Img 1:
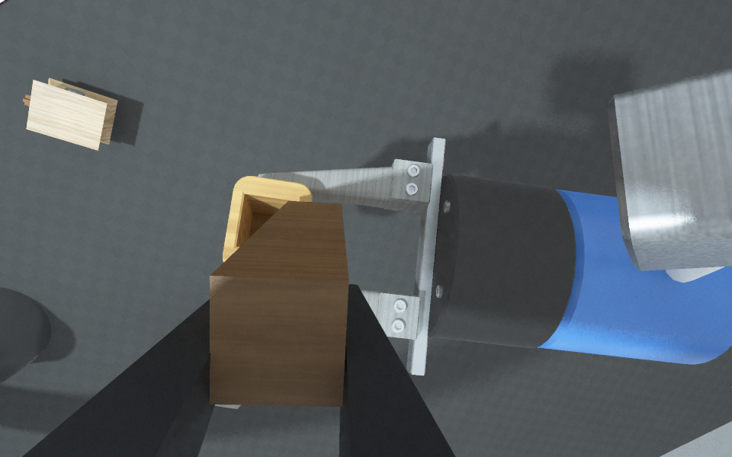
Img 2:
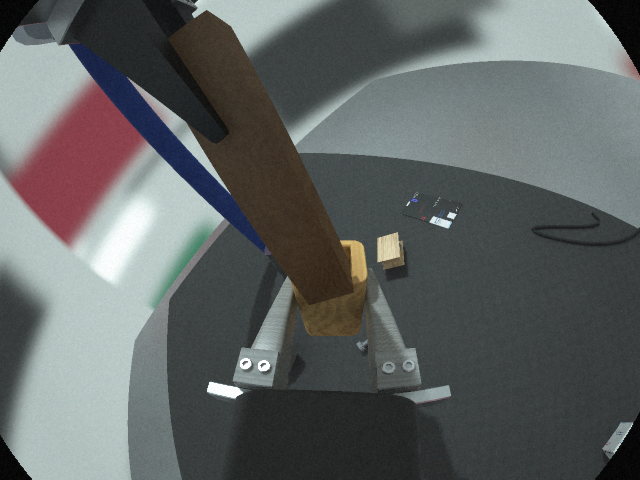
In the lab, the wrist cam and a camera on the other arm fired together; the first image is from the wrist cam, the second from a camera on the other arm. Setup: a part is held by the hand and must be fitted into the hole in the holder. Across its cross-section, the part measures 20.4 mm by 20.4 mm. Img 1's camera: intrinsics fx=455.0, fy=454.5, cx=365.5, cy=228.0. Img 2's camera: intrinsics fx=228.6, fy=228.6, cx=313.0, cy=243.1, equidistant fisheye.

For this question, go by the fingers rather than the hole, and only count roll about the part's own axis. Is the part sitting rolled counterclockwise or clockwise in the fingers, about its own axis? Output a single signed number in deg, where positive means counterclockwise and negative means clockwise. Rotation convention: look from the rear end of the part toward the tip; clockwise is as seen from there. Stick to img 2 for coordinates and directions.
3

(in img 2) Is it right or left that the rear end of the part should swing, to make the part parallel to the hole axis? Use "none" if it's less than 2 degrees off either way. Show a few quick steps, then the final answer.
Tip at (329, 281)
50 mm back along its center line: (275, 185)
If it were straight, that would be at (319, 180)
The difference has a component of 46.8 px left
At about 3.12 px/mm, that's 46.8 / 3.12 = 15.0 mm
Its rear end leans asin(15.0 / 50) = 17° that way, so its tip points right
Final answer: Right

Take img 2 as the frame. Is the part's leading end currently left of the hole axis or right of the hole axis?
Left

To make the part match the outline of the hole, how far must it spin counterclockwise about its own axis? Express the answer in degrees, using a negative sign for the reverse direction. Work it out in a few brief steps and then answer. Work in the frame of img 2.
Across its tip, its midline runs from (309, 287) to (351, 274)
Matched to the hole, that would run from (309, 286) to (351, 276)
So it's rolled about 6° counterclockwise
Final answer: -6

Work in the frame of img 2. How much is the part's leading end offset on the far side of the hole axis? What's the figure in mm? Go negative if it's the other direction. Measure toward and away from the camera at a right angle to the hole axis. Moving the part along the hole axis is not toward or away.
-17.8

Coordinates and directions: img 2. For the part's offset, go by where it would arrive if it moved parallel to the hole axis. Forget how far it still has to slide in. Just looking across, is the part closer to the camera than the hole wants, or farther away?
closer
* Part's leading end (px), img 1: (314, 228)
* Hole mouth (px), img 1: (267, 223)
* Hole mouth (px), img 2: (331, 259)
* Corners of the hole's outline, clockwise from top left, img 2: (312, 246), (350, 245), (352, 275), (309, 276)
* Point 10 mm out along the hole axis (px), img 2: (330, 246)
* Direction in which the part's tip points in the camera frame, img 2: [0.40, 0.73, 0.56]
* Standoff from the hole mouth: 5.1 mm
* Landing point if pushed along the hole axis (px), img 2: (330, 288)
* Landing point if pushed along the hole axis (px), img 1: (313, 230)
